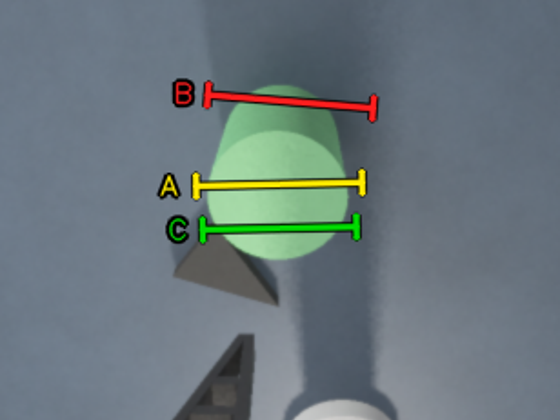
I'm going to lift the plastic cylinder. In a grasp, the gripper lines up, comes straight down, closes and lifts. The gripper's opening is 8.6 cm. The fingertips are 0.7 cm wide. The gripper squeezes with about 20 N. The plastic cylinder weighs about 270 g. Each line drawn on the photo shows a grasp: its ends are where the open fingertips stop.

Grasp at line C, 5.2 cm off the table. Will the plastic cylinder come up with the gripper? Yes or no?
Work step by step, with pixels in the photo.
Open fingertips: (202, 229) and (356, 226)
Way in: clear.
The fingers overlap it by 3.1 cm from their tips.
They meet a corner or a slope.
That's too steep for friction to hold.
Answer: No
